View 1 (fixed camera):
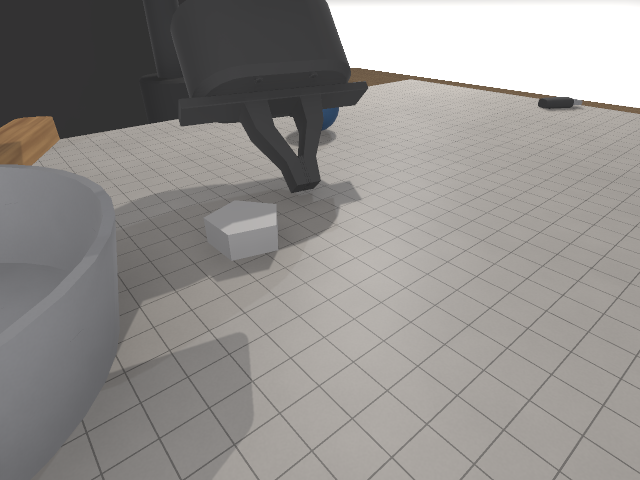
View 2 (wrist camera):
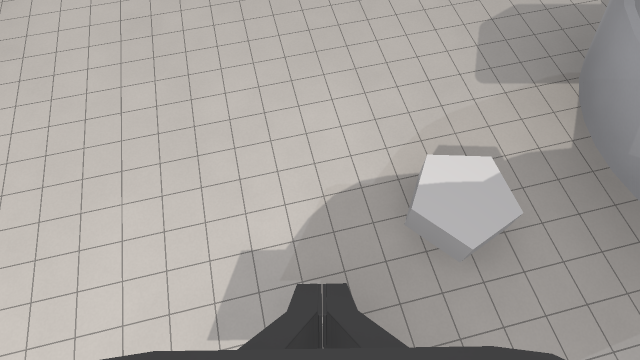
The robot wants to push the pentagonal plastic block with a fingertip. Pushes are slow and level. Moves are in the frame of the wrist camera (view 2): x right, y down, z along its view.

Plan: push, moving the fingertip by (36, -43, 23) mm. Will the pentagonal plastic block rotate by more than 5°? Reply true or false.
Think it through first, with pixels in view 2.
The push goes from (322, 303) to (420, 169).
In view 2, it goes mostly up.
The center of mass is at (458, 203).
The push's line passes left of the center of mass.
Pushing up, left of the center of mass, turns it clockwise.
Answer: true
